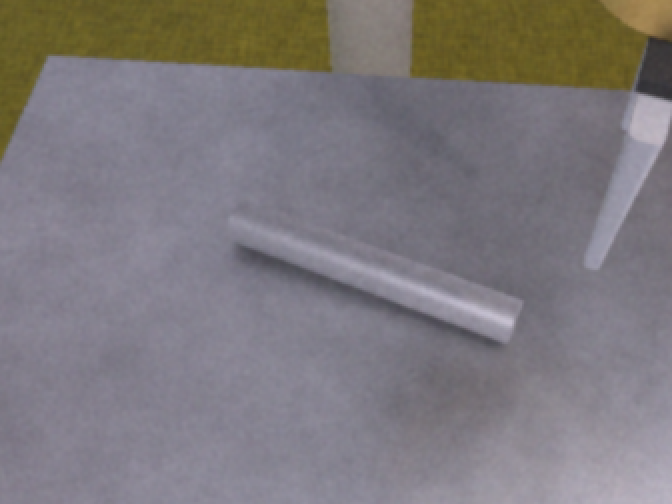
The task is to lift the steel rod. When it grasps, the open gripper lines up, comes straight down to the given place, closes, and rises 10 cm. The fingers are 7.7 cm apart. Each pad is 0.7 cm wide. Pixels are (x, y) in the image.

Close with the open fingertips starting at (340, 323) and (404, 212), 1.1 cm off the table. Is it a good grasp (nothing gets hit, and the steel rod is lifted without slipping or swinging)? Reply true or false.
true
